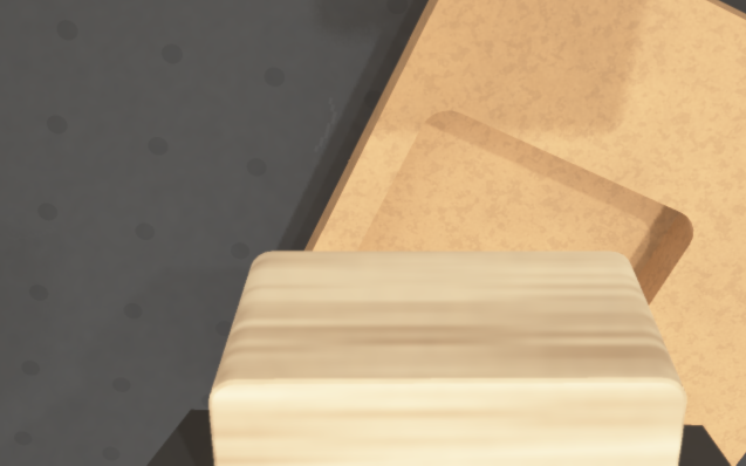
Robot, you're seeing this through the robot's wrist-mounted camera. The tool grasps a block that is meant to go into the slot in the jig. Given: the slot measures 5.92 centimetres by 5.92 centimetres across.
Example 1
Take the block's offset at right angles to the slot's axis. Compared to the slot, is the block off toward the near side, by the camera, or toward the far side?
Toward the near side, 7.2 mm.

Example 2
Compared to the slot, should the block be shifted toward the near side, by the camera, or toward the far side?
Toward the far side, 7.2 mm.

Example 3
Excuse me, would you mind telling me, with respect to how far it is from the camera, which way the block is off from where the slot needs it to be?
Too near the camera

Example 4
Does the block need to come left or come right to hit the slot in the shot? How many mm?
Right, 13.1 mm

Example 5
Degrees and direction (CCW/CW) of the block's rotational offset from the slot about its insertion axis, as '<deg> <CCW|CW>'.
25 CCW

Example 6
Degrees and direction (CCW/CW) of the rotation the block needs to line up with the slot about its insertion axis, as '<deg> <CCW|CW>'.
25 CW
